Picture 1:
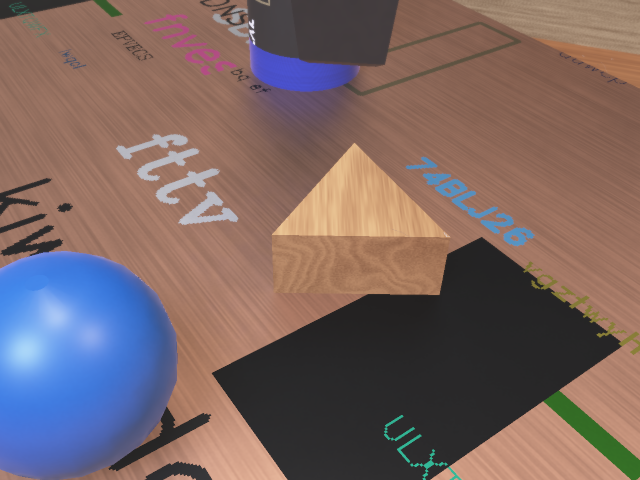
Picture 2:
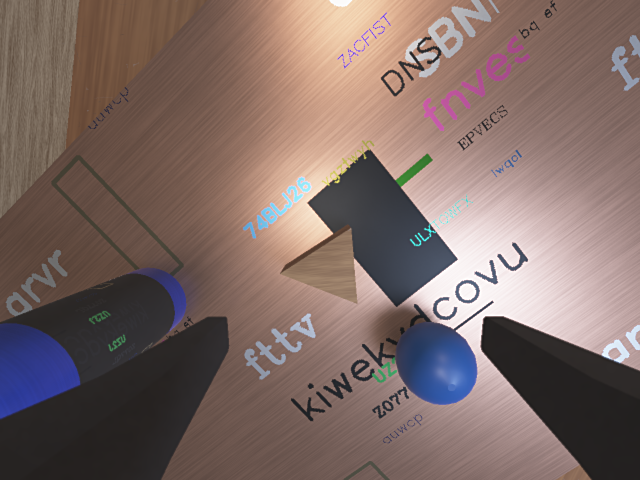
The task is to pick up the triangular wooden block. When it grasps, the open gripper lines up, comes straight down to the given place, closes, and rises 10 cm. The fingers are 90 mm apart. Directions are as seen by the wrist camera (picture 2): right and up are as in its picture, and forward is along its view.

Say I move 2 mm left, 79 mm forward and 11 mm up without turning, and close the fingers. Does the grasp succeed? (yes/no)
yes
